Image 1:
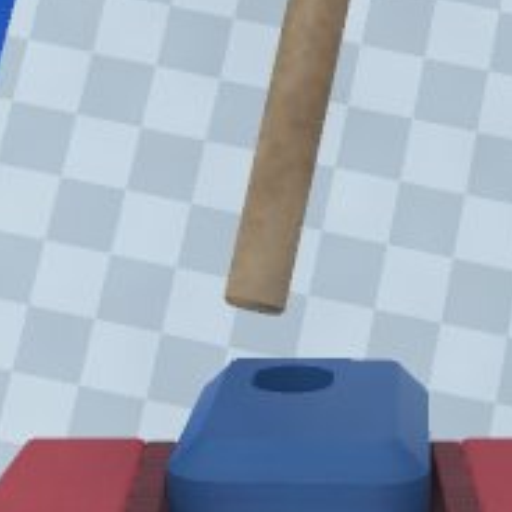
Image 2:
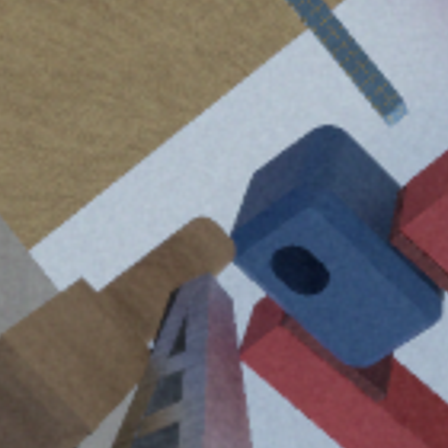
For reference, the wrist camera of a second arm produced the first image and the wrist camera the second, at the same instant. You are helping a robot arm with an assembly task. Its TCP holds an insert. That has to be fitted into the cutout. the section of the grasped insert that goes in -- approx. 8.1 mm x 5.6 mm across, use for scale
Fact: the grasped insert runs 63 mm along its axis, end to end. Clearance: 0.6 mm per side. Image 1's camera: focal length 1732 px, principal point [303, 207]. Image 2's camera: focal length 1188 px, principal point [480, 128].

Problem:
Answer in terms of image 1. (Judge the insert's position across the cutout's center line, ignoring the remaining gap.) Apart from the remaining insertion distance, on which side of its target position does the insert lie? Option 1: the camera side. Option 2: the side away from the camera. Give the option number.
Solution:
2

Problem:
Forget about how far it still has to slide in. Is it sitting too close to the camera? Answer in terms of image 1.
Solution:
No

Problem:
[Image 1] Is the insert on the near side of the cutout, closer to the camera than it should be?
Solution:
No

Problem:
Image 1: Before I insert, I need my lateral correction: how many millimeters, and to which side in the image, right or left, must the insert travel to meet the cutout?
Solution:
3 mm, right

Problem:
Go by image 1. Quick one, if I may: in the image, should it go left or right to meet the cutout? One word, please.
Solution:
right

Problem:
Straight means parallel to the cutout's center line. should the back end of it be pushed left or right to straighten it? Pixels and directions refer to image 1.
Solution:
left

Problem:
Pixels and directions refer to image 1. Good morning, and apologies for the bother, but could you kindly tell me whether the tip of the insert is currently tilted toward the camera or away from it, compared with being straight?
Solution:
Toward

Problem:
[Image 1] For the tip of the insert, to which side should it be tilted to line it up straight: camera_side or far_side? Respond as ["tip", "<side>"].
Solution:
["tip", "far_side"]

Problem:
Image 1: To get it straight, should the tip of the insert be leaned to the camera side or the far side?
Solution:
Lean it 16° to the far side.
